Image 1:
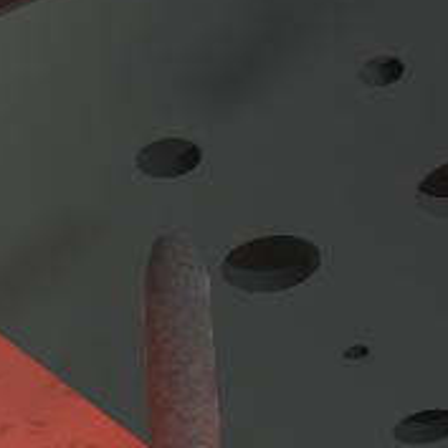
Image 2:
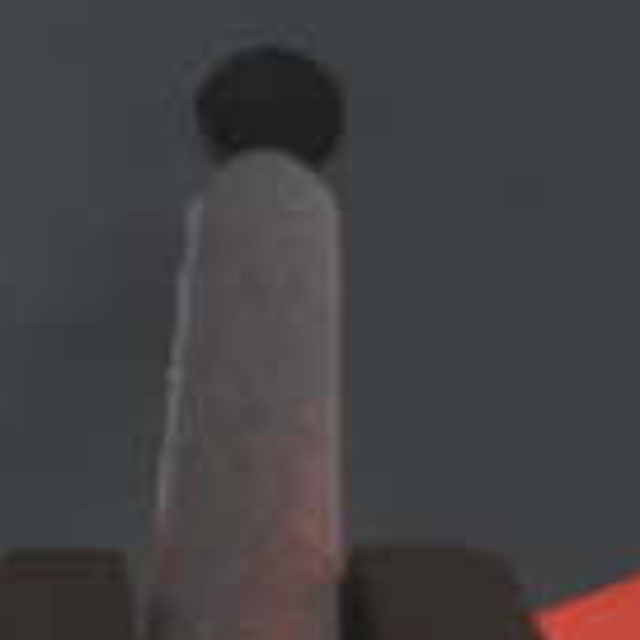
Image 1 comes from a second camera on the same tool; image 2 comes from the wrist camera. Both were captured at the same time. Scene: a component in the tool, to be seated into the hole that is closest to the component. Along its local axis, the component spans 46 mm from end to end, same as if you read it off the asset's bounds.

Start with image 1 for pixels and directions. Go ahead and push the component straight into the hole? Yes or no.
Yes. It's lined up and straight, so guide it straight in.
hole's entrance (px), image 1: [168, 158]
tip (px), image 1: [173, 245]
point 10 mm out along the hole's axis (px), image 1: [174, 258]
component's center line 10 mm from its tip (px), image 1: [179, 358]
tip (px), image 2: [265, 195]
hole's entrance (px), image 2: [269, 117]
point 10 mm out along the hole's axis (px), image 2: [263, 207]
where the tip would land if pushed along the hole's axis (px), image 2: [269, 117]
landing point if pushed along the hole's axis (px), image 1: [168, 158]
